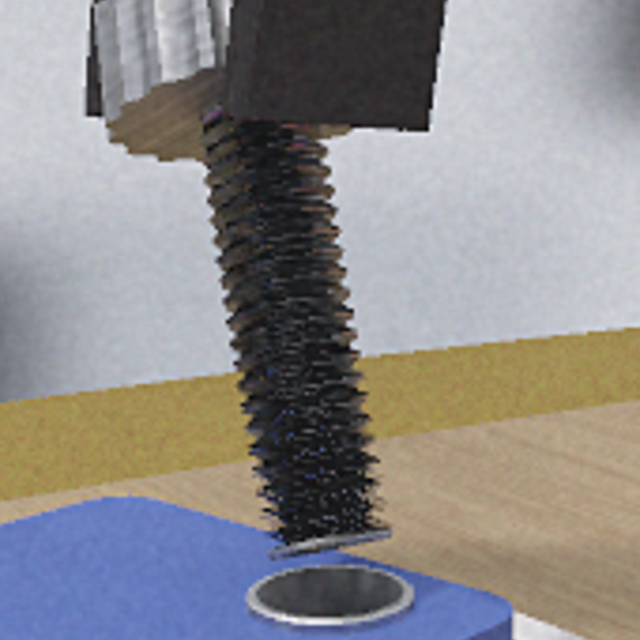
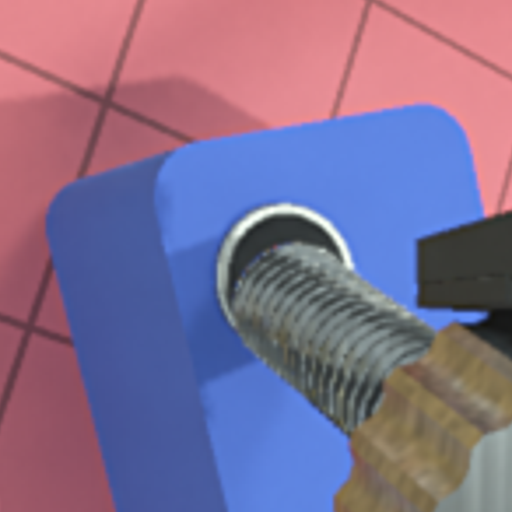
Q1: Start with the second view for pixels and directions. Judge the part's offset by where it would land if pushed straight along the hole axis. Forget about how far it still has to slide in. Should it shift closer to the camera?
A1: No

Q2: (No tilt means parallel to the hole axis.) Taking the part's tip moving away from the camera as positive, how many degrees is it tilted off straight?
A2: 4°

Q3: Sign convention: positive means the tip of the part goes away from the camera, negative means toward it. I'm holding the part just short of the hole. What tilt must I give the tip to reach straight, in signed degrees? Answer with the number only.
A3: -4

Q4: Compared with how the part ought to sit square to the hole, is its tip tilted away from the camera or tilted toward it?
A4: Away from the camera

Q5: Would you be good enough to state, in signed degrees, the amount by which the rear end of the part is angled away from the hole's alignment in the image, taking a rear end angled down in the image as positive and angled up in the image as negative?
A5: +21°

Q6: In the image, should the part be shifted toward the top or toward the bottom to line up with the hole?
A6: Toward the top

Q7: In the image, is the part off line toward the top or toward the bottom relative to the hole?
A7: Toward the bottom
